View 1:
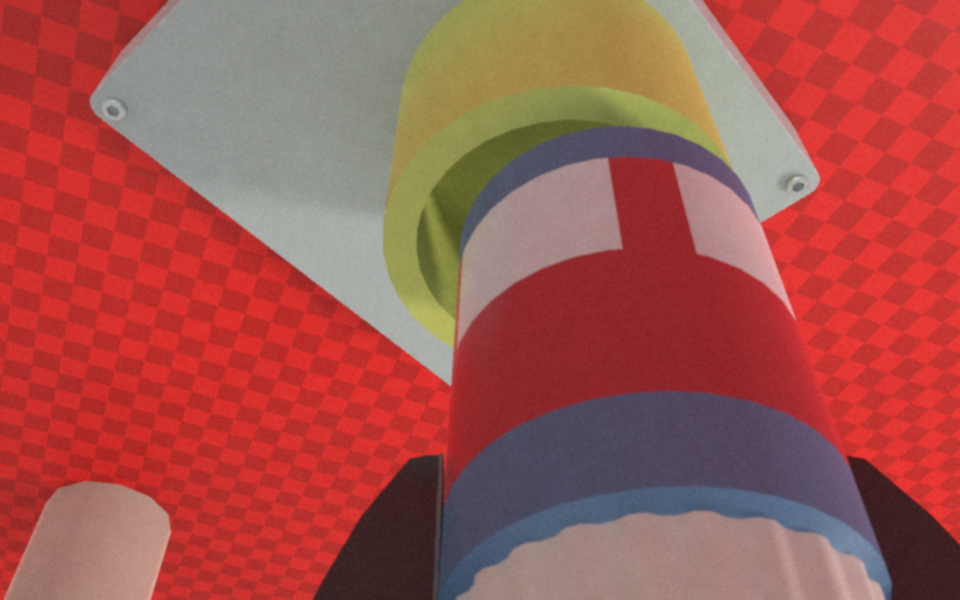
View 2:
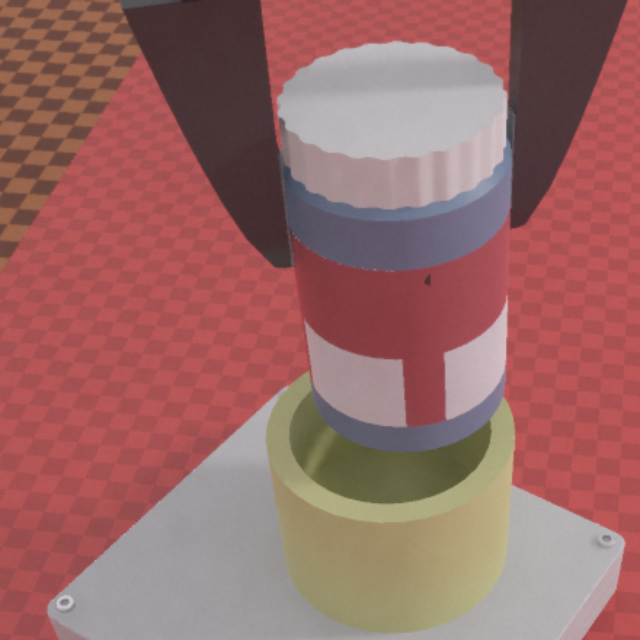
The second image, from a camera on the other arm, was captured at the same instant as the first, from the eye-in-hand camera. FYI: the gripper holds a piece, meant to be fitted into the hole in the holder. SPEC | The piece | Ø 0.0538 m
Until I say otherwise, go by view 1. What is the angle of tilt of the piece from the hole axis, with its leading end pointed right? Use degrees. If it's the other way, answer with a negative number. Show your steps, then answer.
Leading end at [606, 249]
50 mm back along its center line: [636, 468]
If it were straight, that would be at [644, 468]
The difference has a component of 7.6 px left
At about 7.16 px/mm, that's 7.6 / 7.16 = 1.1 mm
Its tail end leans asin(1.1 / 50) = 1° that way, so its leading end points right
Final answer: 1
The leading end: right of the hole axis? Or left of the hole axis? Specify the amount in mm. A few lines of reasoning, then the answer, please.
Leading end at [606, 249], hole at [561, 248]
Gap along the axis ≈ 8.1 mm
Pushed straight in, it lands at [601, 223]
Its miss has a component of 42.9 px right
Scale that way ≈ 5.21 px/mm
Offset = 42.9 / 5.21 = 8.2 mm
Final answer: Right, 8.2 mm
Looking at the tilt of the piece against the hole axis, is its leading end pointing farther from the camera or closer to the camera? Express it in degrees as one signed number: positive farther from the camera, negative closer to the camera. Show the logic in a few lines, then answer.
If it were straight, the piece would be seen about 39° from end-on
It's seen about 39° from end-on
Its tail end leans 39 - 39 = 0°
Final answer: 0
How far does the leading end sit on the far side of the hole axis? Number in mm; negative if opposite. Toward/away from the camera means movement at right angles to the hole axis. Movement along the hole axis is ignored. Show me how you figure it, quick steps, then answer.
View 1: leading end at [606, 249], hole at [561, 248]
View 2: leading end at [408, 388], hole at [390, 428]
Let g be the gap along the axis, d the offset away from view 1's camera, and s the offset to the right in view 1
s ≈ 8.2 mm
In view 1 it looks 1.1 mm out along the axis: 0.62 g + 0.78 d - 0.03 s = 1.1
In view 2 it looks 11.0 mm out along the axis: 0.72 g - 0.64 d + 0.27 s = 11.0
Solving: g = 8.0 mm, d = -4.7 mm
Final answer: -4.7
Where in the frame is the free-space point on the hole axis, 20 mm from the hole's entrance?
[569, 317]
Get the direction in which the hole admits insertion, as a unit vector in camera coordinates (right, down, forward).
[0.00, -0.66, 0.75]
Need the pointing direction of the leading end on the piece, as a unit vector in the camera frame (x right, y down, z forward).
[0.02, -0.66, 0.75]
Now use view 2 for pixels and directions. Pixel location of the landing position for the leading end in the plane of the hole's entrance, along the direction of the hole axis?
[409, 409]
